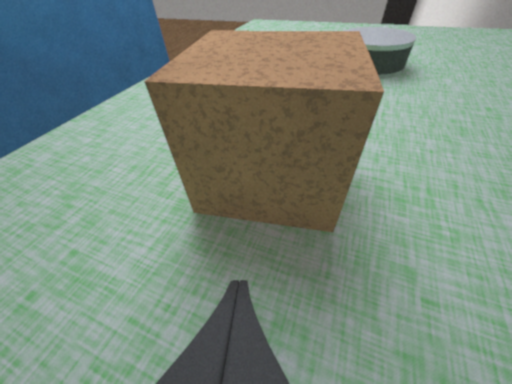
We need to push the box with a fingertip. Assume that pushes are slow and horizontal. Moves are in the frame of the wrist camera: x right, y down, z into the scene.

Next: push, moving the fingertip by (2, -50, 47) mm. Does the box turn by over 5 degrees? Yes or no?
Yes

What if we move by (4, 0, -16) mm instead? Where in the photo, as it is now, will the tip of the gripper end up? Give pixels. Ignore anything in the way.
(247, 300)

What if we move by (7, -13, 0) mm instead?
(254, 252)

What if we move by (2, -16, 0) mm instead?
(244, 245)
